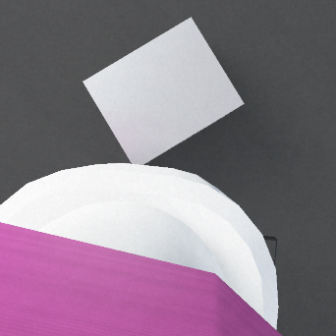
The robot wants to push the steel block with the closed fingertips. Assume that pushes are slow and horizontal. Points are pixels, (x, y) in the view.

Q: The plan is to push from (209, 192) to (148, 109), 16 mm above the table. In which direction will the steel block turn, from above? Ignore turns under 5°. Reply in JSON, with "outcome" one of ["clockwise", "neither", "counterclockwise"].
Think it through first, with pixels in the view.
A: In the view, it goes mostly up.
The center of mass is at (164, 97).
The push's line passes left of the center of mass.
Pushing up, left of the center of mass, turns it clockwise.
Answer: {"outcome": "clockwise"}
